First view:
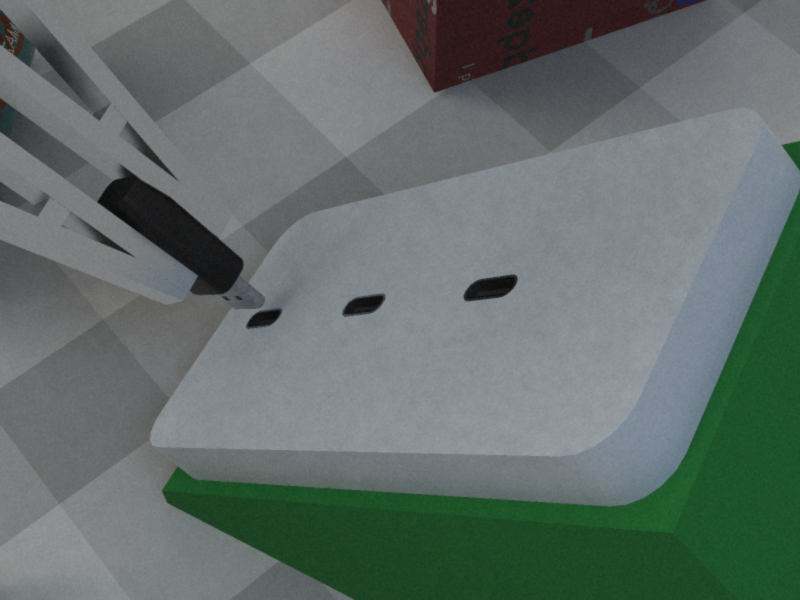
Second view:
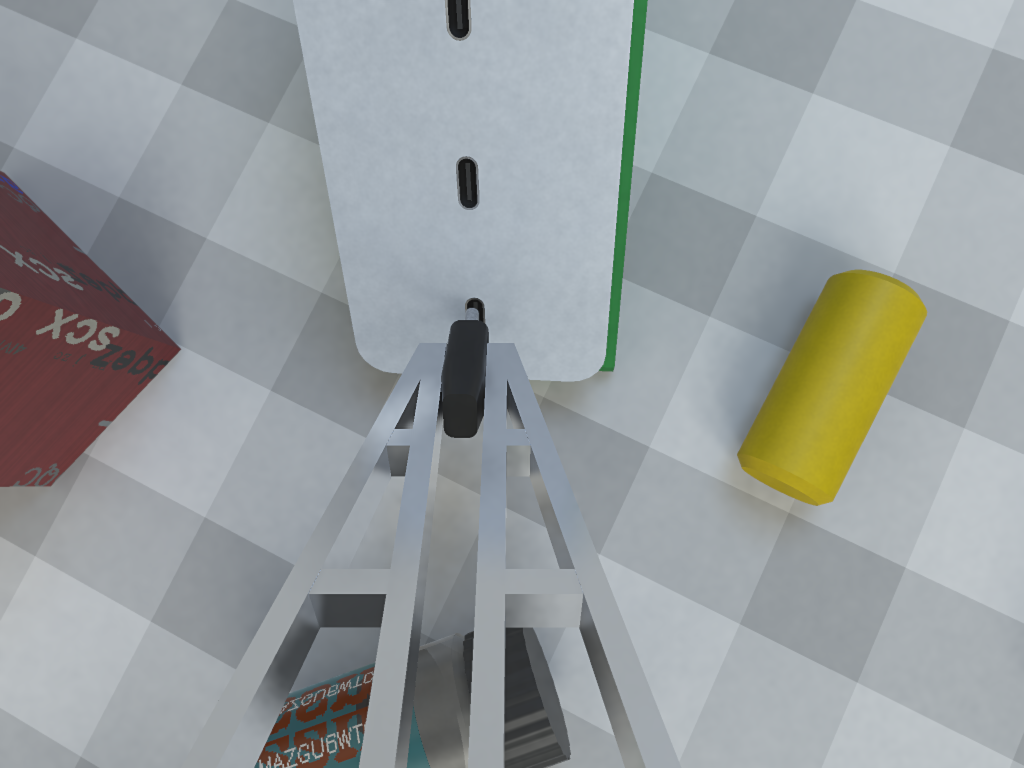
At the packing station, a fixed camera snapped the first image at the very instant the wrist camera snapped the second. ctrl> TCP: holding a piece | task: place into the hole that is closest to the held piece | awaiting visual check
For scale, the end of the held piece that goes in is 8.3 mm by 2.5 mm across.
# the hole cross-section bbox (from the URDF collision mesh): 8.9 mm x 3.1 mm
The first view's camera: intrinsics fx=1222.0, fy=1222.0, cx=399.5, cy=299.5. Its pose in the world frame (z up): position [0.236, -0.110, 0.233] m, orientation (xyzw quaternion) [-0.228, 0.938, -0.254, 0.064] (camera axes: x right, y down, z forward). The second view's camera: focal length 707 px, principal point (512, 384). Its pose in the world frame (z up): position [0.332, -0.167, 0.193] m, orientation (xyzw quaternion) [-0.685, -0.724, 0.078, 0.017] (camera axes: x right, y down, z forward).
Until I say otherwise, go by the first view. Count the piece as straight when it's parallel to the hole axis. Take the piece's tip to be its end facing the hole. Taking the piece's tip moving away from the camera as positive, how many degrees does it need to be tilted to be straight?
-6°
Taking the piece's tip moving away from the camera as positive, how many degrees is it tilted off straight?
6°
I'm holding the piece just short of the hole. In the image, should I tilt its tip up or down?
Down
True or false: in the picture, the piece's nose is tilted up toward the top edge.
True
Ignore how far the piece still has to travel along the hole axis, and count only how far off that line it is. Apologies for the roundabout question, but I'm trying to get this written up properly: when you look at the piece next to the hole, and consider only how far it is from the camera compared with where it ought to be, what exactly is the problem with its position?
It's too close to the camera
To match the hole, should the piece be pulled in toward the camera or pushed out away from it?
Pushed out
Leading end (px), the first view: (250, 303)
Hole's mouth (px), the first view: (264, 318)
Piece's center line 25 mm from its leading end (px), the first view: (136, 209)
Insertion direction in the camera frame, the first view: [0.64, 0.64, 0.44]
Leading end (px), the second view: (472, 326)
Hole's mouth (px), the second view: (475, 318)
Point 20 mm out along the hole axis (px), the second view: (459, 380)
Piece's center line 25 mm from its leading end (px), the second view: (462, 400)
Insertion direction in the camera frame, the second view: [0.10, -0.61, 0.79]
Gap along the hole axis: 3.8 mm
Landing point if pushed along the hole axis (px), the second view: (475, 315)
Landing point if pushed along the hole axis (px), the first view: (266, 318)
